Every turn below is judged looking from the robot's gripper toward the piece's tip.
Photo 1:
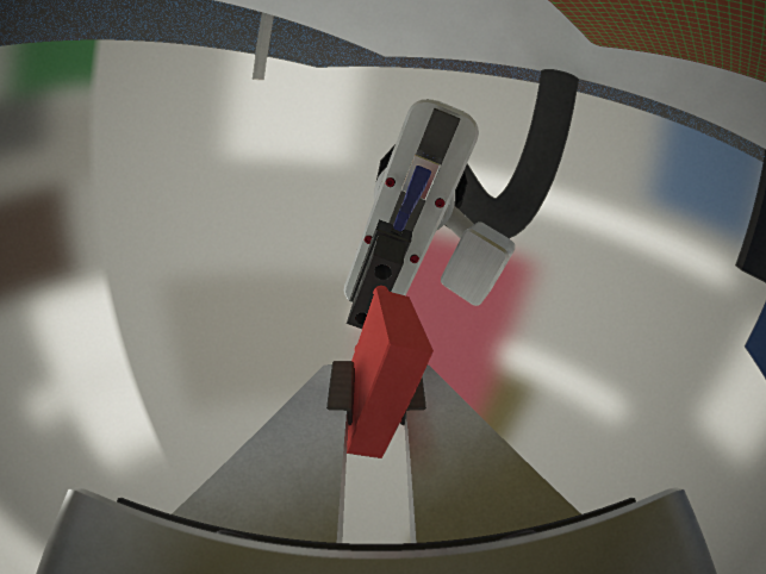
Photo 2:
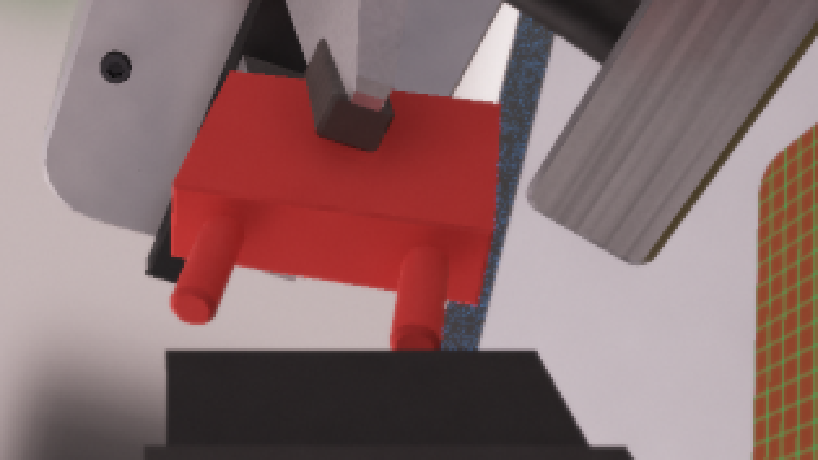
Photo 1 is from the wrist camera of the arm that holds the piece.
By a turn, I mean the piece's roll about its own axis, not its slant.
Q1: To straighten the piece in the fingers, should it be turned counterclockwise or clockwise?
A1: Counterclockwise
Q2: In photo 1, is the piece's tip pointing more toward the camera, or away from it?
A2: Away
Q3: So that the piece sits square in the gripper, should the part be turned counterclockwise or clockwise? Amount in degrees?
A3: Counterclockwise, 18°
